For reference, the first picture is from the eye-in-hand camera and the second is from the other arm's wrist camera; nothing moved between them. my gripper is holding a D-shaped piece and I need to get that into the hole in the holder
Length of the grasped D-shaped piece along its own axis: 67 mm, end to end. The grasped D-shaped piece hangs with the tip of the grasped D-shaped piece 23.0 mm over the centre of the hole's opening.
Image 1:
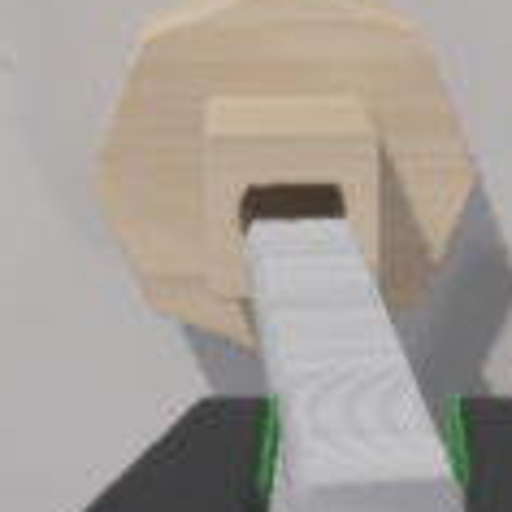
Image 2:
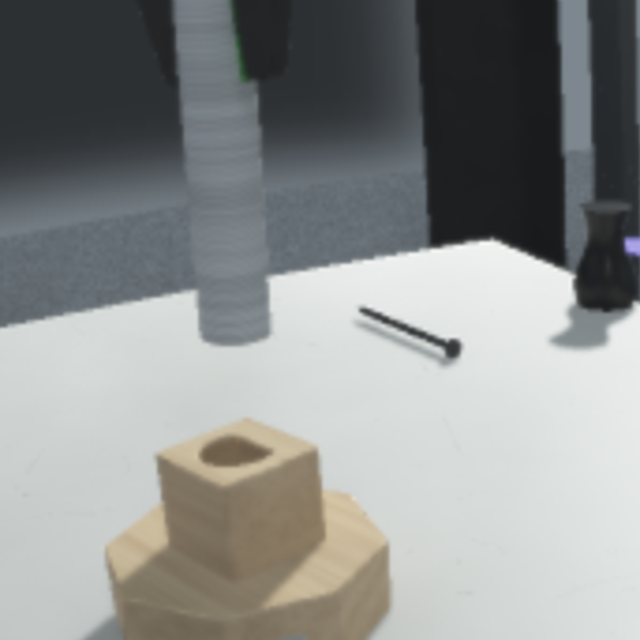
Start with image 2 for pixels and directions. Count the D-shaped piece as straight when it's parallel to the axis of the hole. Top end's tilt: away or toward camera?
toward

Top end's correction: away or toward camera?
away

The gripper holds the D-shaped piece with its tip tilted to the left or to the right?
The tip is tilted to the left.
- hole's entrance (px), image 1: (293, 217)
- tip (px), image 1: (300, 250)
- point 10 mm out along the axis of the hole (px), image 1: (295, 240)
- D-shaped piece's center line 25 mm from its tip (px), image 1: (324, 327)
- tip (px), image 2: (236, 333)
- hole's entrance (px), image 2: (235, 449)
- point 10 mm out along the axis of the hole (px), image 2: (230, 401)
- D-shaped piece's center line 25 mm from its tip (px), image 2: (227, 205)
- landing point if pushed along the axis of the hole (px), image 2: (248, 444)
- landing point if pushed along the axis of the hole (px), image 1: (294, 195)
